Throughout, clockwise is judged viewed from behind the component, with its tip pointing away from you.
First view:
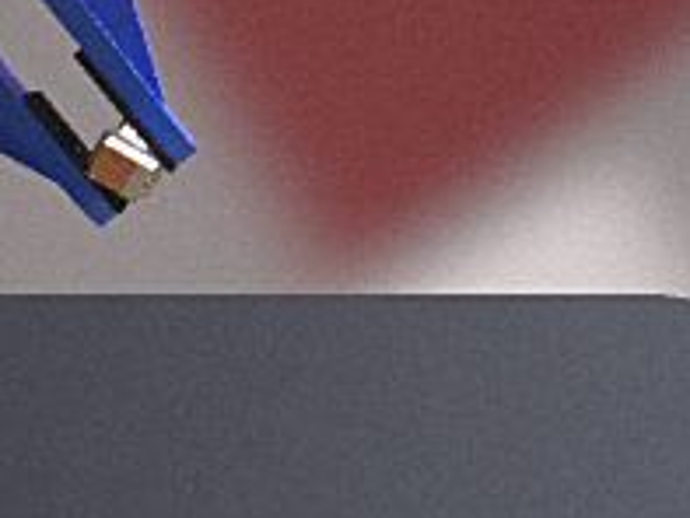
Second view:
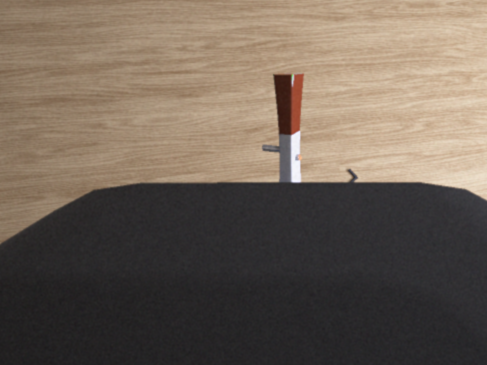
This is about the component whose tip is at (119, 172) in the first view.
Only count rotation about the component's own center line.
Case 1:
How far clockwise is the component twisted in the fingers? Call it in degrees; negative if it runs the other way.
20

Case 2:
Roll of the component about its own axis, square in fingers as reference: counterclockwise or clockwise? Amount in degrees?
clockwise, 20 degrees
